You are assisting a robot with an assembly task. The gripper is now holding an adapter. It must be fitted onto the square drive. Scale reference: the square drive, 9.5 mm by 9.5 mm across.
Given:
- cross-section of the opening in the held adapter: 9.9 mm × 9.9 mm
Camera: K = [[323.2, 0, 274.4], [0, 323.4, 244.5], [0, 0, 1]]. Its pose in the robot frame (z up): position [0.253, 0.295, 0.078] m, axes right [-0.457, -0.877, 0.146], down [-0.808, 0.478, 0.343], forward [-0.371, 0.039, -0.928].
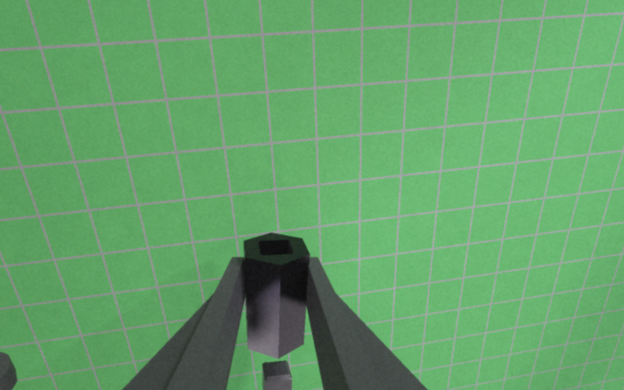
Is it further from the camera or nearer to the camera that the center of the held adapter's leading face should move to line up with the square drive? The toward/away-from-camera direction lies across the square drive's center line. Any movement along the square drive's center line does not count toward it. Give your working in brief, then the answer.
Leading end at (274, 336), square drive at (276, 368)
Gap along the axis ≈ 10.1 mm
Pushed straight on, it lands at (273, 359)
Its miss has a component of 8.7 px further from the camera
Scale that way ≈ 1.93 px/mm
Offset = 8.7 / 1.93 = 4.5 mm
Final answer: Nearer
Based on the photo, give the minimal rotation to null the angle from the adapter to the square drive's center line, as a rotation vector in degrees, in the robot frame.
[3, 5, 0]
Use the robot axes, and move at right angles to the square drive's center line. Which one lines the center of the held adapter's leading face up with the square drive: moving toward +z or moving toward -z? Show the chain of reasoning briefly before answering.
Move to the right ≈ 1.1 mm, along [-0.46, -0.87, 0.15]
Move further from the camera ≈ -4.5 mm, along [-0.07, -0.13, -0.99]
z: 1.1 × 0.15 + -4.5 × -0.99 = 4.6 mm
Final answer: +z
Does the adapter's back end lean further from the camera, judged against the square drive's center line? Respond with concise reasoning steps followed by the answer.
If it were straight, the adapter would be seen about 54° from end-on
It's seen about 48° from end-on
Its back end leans 54 - 48 = 6° nearer to the camera, so its leading end points further from the camera
Final answer: No
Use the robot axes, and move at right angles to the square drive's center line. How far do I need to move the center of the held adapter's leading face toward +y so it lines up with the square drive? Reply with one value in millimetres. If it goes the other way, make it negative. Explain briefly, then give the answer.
Move to the right ≈ 1.1 mm, along [-0.46, -0.87, 0.15]
Move further from the camera ≈ -4.5 mm, along [-0.07, -0.13, -0.99]
y: 1.1 × -0.87 + -4.5 × -0.13 = -0.4 mm
Final answer: -0.4
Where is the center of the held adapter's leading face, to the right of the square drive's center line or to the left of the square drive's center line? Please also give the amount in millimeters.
Left, 1.1 mm
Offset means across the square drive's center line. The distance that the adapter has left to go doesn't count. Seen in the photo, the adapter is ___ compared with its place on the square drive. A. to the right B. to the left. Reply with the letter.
B
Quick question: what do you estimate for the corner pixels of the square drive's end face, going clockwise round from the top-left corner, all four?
(264, 361), (285, 359), (289, 375), (267, 377)
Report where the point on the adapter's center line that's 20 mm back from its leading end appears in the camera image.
(274, 288)
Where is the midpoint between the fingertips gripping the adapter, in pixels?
(274, 271)
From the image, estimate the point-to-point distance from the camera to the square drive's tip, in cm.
12.1 cm
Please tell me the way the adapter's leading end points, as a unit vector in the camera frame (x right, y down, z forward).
[-0.01, 0.90, 0.44]
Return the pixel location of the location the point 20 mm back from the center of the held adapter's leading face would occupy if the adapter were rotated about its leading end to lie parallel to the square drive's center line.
(274, 285)
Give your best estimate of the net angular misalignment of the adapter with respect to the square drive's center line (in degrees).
6°
